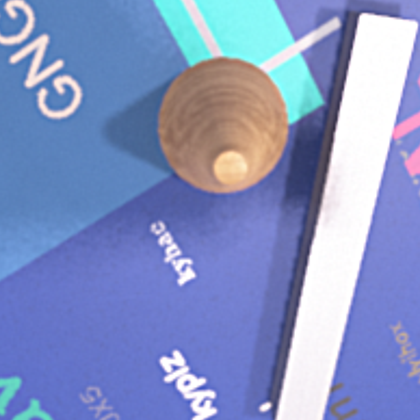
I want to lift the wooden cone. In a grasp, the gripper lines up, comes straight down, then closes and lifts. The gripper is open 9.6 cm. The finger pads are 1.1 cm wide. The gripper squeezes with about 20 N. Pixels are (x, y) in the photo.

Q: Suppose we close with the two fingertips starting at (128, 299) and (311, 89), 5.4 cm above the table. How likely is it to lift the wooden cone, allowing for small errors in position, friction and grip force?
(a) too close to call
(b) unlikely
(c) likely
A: a
